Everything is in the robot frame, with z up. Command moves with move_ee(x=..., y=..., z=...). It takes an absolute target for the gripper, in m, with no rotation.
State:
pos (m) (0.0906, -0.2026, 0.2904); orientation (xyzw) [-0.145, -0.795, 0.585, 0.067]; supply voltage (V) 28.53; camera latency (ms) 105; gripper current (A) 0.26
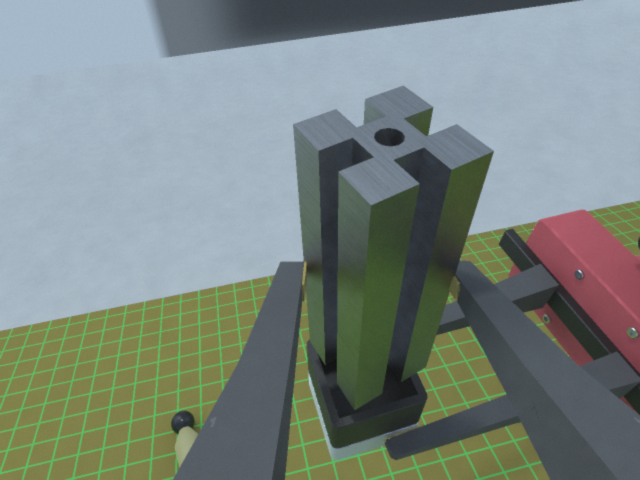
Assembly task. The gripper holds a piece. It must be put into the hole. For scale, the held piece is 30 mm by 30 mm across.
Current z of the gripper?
0.2904 m
